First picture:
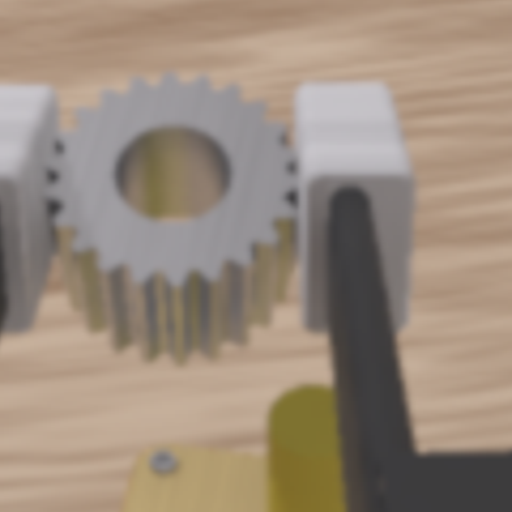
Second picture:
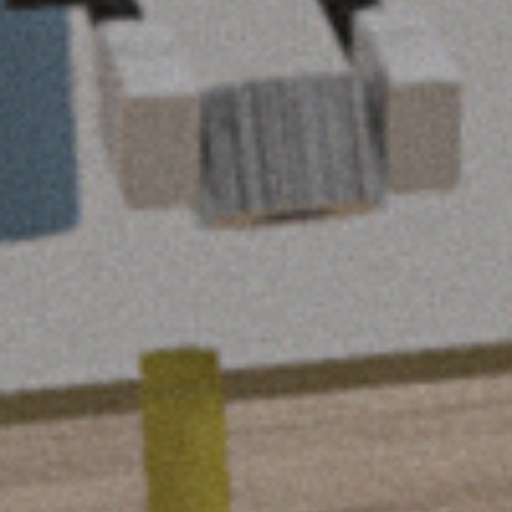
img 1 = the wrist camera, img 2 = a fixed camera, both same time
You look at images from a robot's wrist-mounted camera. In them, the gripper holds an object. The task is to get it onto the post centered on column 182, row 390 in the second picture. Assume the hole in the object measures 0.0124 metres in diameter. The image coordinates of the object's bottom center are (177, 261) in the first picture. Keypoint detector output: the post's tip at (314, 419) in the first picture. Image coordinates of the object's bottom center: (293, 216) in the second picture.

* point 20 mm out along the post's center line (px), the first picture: (319, 311)
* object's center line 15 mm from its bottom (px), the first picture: (173, 190)
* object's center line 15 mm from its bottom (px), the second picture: (280, 112)
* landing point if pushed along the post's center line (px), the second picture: (300, 387)
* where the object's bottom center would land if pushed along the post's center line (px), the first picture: (185, 398)

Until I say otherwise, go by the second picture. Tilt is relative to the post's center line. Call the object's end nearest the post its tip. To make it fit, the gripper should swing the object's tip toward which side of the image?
Left

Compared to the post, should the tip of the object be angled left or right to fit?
Left.

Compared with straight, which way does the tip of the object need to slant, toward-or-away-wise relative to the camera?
Away from the camera

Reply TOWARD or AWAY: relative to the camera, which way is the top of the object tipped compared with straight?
AWAY

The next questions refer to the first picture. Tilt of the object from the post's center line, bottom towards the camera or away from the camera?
away
